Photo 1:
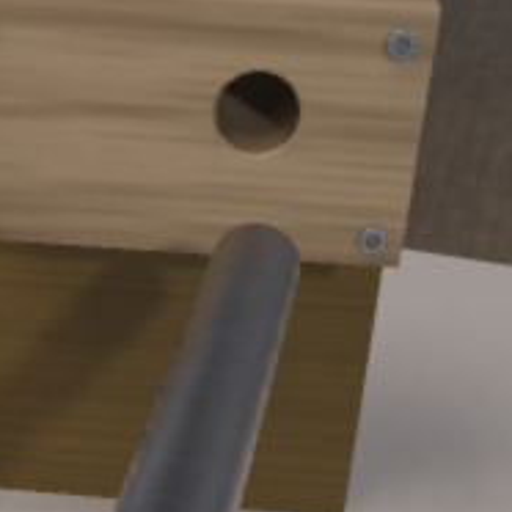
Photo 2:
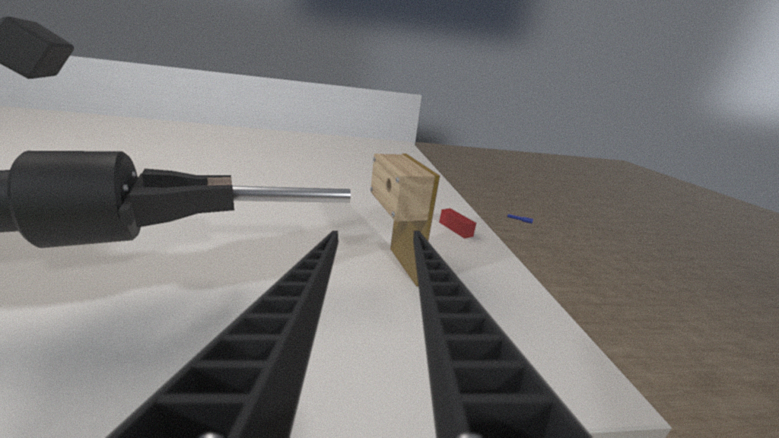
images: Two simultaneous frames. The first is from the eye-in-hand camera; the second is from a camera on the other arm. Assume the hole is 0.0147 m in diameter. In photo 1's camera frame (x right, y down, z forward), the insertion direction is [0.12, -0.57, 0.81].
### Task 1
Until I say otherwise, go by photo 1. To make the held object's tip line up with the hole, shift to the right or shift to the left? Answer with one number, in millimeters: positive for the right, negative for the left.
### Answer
-1.0
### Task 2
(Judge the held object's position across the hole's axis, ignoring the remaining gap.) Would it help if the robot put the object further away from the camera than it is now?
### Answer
No
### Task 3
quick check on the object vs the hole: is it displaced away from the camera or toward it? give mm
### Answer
away from the camera, 9.7 mm
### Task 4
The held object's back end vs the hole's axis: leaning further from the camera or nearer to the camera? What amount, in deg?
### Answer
0 deg
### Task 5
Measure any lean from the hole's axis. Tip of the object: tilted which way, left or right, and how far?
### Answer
7° to the right
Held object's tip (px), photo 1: (255, 264)
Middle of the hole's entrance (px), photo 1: (257, 114)
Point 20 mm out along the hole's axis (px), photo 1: (255, 156)
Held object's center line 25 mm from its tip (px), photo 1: (231, 339)
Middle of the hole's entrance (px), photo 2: (388, 185)
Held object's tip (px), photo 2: (349, 195)
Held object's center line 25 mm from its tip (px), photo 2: (323, 195)
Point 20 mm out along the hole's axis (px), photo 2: (369, 185)
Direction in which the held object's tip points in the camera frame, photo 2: [0.97, 0.00, 0.25]
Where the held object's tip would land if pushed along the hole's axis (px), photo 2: (387, 195)
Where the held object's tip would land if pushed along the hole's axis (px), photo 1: (260, 168)
